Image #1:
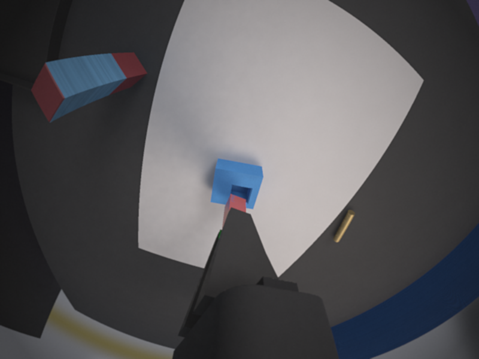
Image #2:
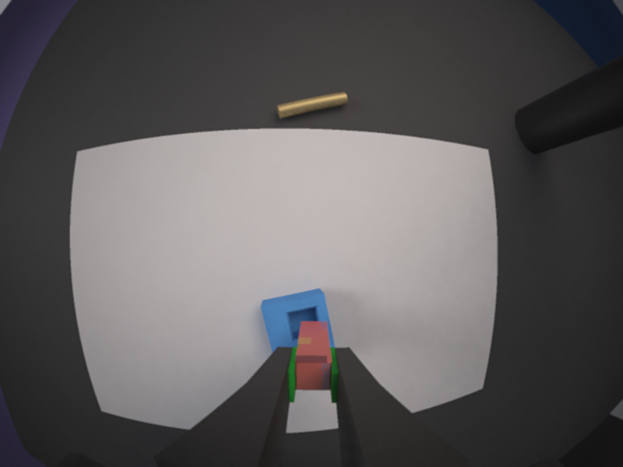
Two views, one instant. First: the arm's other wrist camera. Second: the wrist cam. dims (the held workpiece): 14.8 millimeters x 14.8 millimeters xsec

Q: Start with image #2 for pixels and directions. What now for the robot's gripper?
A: Tilt the held workpiece's back end 8° to the right, pivoting on its leading end. Roll it 12° anticlockwise, as seen from its back end. Move the held workpiece 3.0 mm to the left and 4.0 mm toward the viewer. Then guide it straight in.
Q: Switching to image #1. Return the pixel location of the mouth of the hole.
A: (239, 194)
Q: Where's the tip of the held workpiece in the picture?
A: (235, 202)
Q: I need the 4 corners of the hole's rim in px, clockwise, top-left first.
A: (232, 185), (251, 189), (247, 203), (229, 200)
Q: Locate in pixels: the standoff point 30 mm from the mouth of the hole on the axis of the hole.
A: (239, 216)
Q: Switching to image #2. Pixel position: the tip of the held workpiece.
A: (313, 332)
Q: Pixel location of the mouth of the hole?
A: (305, 324)
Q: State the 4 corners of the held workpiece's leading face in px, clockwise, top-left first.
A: (302, 321), (325, 322), (325, 343), (302, 342)
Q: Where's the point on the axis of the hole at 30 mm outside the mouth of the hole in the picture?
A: (311, 341)
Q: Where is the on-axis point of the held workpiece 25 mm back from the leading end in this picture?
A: (313, 350)
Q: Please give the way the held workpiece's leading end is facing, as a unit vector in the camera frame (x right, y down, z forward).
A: [0.01, 0.00, 1.00]
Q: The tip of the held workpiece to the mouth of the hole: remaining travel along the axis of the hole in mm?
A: 8.5 mm
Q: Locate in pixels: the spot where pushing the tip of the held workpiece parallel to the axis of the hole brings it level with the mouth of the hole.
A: (312, 328)
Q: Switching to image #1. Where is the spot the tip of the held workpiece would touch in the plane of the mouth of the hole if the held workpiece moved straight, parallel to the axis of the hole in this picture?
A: (235, 197)
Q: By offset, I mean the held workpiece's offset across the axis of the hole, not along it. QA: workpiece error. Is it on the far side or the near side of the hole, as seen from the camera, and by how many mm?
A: Far side, 2.9 mm
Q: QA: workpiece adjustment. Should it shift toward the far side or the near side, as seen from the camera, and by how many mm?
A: Near side, 2.9 mm
